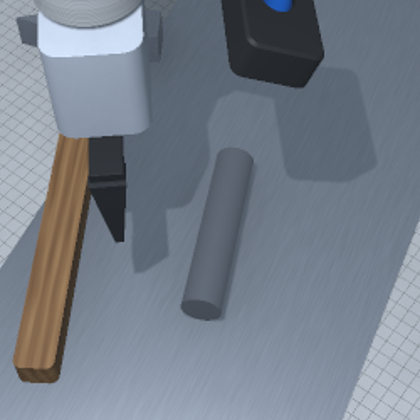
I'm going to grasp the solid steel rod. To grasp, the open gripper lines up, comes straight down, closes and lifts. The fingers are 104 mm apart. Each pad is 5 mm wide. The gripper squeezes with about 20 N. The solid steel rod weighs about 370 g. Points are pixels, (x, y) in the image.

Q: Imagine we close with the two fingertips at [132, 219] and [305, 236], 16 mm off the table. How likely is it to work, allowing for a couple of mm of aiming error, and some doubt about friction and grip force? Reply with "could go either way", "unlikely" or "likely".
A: could go either way
